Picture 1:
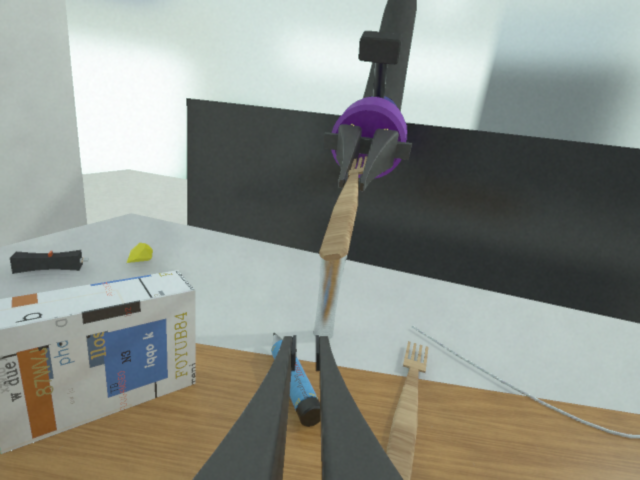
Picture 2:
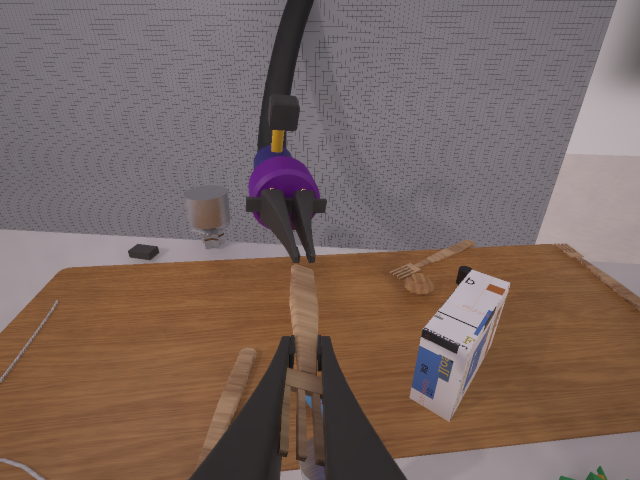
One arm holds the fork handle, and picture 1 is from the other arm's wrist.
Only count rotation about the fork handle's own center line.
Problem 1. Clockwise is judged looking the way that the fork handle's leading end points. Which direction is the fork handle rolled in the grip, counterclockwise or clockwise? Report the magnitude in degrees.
20° clockwise
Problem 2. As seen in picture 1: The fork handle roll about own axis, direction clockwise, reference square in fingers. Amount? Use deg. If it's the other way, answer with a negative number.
-20
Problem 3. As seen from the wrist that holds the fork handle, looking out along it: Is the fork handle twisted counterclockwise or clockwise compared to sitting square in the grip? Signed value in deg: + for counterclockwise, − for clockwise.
-20
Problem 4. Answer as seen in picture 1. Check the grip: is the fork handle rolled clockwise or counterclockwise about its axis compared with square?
Counterclockwise
